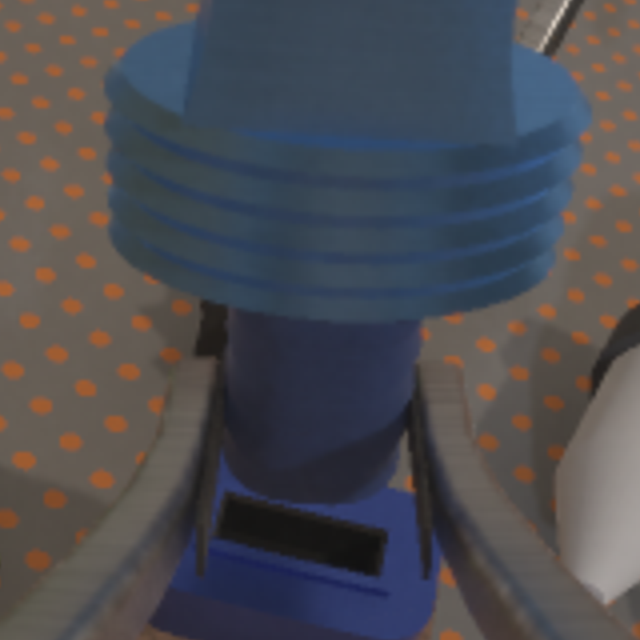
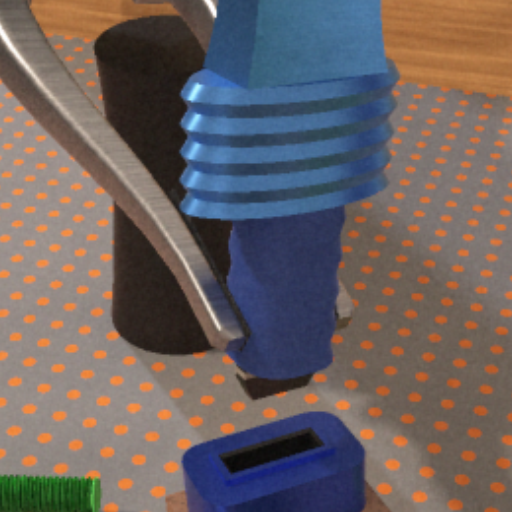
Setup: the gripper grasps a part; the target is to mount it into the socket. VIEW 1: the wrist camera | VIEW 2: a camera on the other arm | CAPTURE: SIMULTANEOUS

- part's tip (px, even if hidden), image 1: [307, 471]
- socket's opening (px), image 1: [301, 534]
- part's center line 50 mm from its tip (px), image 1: [342, 163]
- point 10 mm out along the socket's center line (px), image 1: [317, 493]
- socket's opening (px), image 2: [271, 450]
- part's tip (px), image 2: [276, 390]
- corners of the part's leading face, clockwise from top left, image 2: [246, 394], [300, 380], [306, 385], [252, 400]
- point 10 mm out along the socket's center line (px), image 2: [268, 408]
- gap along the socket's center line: 14 mm
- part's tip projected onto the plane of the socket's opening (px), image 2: [280, 447]
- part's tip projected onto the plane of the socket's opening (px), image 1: [285, 529]
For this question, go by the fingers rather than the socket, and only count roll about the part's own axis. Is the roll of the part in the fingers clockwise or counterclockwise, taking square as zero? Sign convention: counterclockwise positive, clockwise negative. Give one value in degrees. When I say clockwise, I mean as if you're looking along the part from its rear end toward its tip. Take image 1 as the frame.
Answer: -0.9
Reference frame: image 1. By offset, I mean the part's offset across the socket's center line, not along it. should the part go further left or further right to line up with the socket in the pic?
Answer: further right
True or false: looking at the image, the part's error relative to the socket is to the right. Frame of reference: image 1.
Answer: False
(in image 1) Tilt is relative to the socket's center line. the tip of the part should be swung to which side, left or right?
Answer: left
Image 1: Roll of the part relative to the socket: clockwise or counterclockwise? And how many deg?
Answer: counterclockwise, 8.6 degrees
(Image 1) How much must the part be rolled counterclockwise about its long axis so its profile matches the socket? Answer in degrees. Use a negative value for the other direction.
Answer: -8.6
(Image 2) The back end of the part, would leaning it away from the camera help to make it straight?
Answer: No
